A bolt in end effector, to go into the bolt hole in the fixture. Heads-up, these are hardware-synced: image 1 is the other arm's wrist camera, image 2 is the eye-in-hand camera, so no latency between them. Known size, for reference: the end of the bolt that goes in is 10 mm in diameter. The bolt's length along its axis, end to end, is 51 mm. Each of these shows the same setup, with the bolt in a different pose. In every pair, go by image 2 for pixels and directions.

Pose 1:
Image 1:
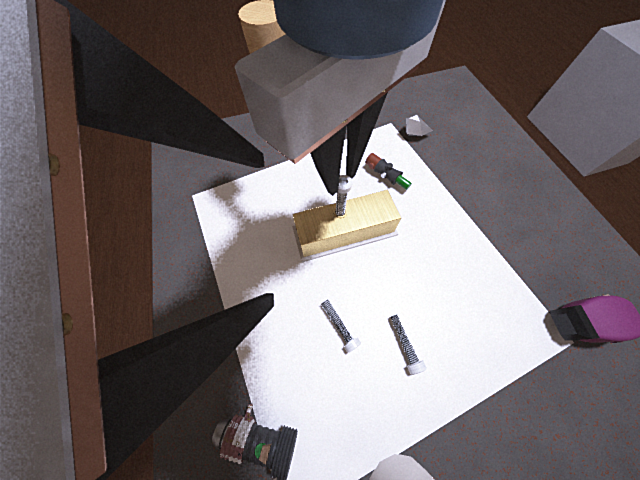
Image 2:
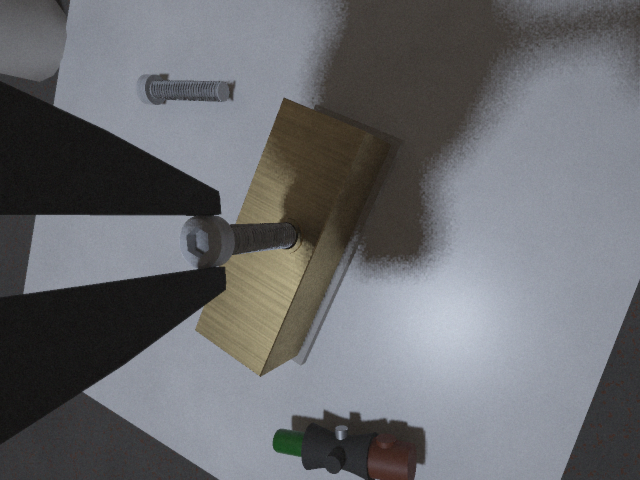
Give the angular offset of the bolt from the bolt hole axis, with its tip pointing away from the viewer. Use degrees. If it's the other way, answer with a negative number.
0
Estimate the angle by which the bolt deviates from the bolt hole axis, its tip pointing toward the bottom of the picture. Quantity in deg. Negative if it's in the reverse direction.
0

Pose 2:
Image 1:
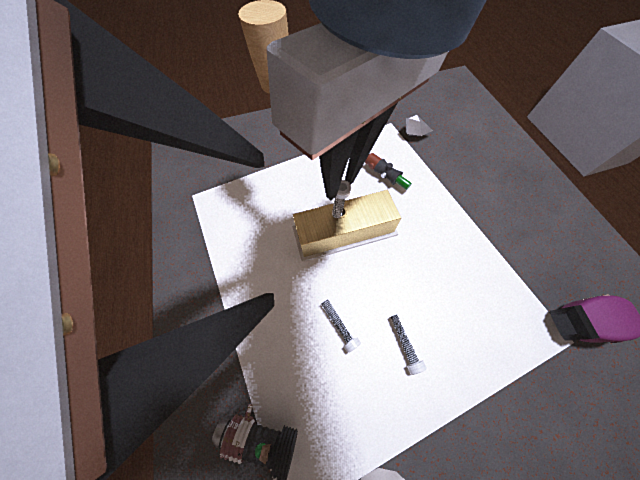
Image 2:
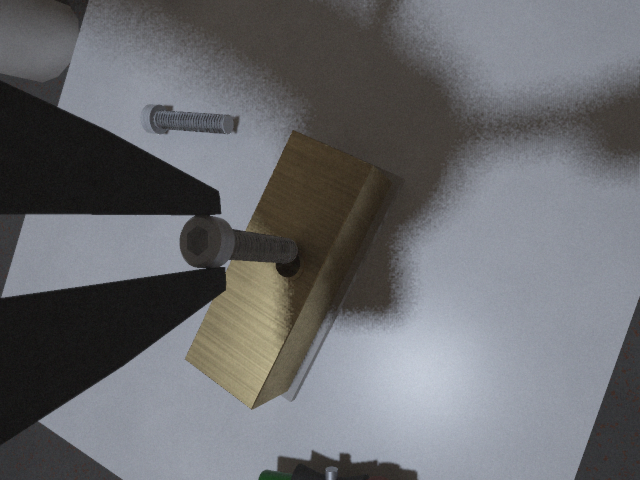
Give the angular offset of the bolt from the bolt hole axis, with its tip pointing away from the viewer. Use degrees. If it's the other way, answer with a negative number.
-5

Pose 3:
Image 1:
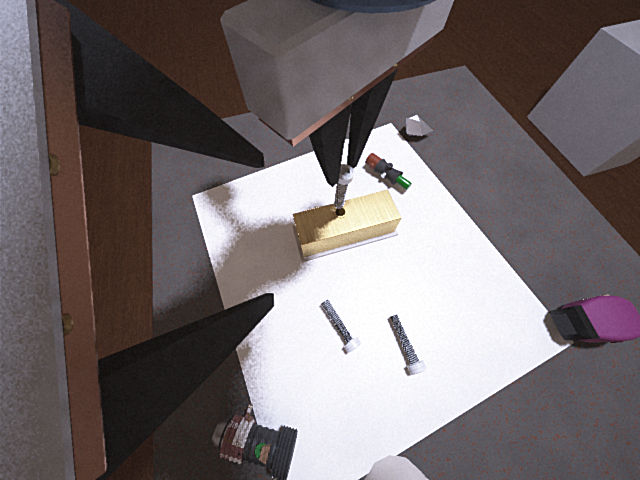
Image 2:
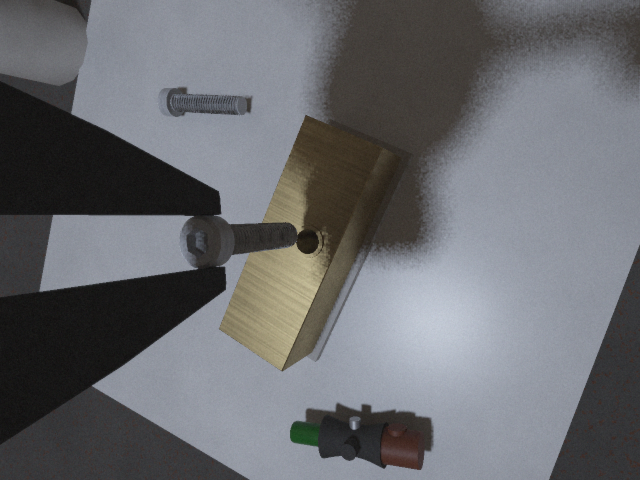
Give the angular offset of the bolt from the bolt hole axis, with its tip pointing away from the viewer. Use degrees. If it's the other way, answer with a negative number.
-3
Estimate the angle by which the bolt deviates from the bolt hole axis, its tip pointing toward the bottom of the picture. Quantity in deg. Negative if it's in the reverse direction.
0

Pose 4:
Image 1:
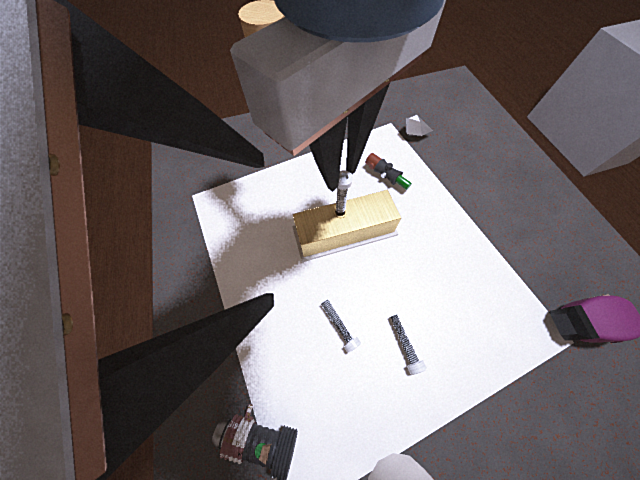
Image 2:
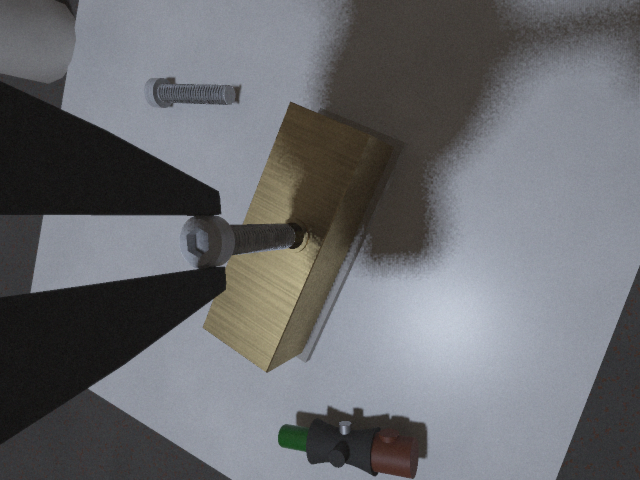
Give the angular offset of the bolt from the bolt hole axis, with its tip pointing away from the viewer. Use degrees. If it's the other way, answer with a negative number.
0
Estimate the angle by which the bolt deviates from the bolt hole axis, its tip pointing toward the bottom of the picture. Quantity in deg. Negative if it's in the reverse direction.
0
